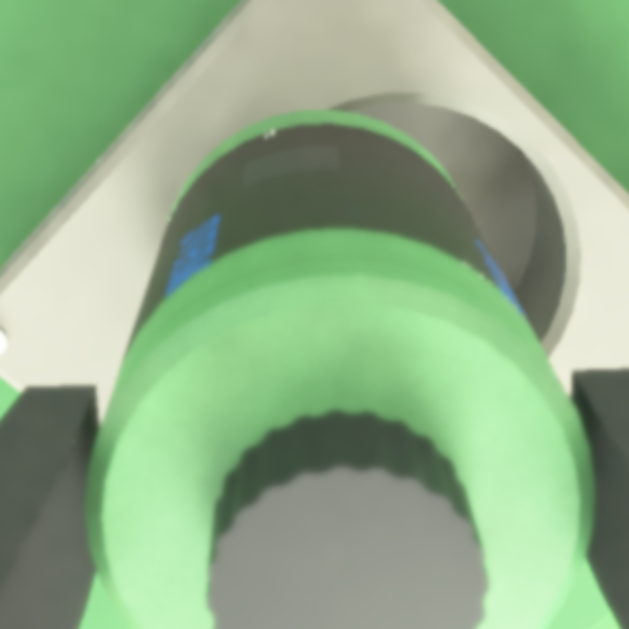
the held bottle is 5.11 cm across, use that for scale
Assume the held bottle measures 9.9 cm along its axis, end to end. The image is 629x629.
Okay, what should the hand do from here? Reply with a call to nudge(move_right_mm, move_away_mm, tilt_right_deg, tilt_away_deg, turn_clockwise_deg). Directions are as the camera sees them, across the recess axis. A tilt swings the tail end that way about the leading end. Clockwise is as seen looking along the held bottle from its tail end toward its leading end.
nudge(13.0, 5.0, 0, 0, 0)
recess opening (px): [400, 274]
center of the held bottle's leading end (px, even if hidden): [318, 260]
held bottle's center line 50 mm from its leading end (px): [329, 379]
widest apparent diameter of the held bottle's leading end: 283 px
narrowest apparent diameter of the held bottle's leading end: 269 px
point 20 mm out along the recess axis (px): [412, 315]
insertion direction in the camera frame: [-0.03, -0.35, 0.94]
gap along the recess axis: 0 mm
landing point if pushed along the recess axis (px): [318, 260]
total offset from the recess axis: 14 mm
